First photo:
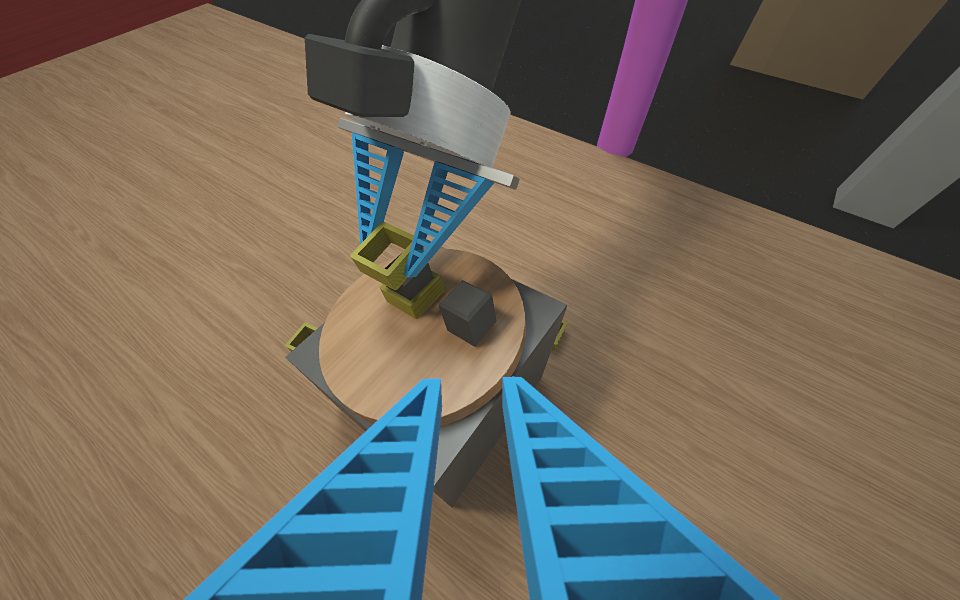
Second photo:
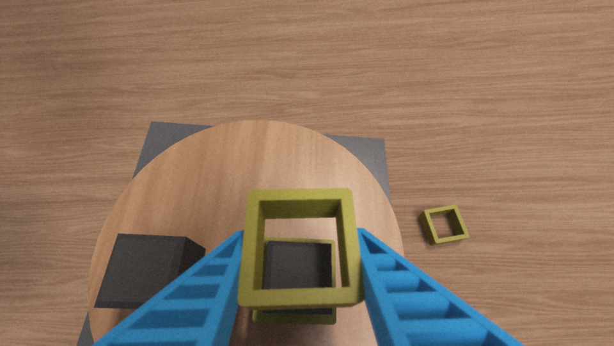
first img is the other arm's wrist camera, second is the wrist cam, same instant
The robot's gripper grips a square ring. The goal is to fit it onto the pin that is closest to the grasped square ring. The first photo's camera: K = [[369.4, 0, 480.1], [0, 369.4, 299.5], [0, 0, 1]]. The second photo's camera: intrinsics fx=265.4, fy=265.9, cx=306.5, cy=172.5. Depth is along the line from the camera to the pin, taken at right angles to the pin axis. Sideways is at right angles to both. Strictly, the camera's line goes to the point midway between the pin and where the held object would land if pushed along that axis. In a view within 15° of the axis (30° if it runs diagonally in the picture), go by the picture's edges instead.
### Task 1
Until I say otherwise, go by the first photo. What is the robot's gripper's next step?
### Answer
Swing the square ring's back end 3 deg right and 7 deg away from the camera, pivoting on its leading end. Turn it 3 deg clockwise, as seen from its back end. Shift the square ring 5 mm right and 3 mm away from the camera. Then guide it straight on.
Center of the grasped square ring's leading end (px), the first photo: [393, 262]
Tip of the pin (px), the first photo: [403, 265]
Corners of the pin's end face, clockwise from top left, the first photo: [383, 269], [403, 251], [423, 261], [403, 280]
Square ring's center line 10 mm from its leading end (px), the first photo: [388, 252]
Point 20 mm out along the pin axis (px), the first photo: [393, 242]
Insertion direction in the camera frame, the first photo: [0.12, 0.62, 0.77]
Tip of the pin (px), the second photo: [299, 275]
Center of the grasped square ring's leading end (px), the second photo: [301, 254]
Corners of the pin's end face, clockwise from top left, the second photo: [273, 245], [326, 248], [327, 308], [268, 306]
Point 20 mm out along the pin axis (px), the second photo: [303, 270]
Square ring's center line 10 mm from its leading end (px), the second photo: [301, 245]
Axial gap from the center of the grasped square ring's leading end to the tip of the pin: 8 mm
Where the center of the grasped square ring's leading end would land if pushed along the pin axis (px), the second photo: [299, 257]
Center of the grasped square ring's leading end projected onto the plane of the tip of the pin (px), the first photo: [397, 271]
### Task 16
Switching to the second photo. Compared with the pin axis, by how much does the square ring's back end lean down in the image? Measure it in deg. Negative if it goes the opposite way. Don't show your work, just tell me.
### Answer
-6
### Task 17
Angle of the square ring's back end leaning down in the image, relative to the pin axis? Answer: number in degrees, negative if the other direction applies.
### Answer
-6
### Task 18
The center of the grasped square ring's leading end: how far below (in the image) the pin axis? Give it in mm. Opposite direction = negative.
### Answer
-6
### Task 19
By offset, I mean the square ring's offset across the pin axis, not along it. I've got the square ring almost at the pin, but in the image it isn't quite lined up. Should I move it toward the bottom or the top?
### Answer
bottom
